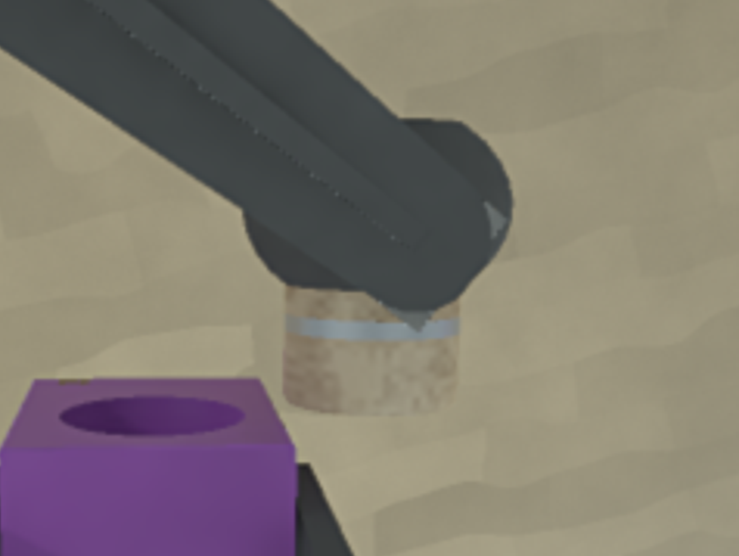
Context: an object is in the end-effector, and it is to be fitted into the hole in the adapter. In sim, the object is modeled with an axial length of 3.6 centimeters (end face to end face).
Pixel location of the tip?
(368, 401)
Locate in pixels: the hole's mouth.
(152, 414)
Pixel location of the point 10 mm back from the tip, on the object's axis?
(371, 327)
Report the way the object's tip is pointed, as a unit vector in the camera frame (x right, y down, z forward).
[-0.01, 0.98, 0.21]
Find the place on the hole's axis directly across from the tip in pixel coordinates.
(152, 401)
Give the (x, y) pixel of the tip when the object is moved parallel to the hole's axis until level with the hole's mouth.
(367, 414)
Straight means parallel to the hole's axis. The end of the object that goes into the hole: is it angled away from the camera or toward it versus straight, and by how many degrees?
Toward the camera, 2°
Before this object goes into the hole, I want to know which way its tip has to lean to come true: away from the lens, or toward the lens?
Away from the lens
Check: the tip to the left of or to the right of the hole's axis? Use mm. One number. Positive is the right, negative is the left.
29.1
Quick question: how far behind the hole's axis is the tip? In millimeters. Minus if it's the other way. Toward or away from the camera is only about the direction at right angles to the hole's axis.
1.8
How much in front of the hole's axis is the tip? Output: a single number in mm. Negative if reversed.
-1.8
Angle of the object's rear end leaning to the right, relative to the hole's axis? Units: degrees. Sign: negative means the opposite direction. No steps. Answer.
0
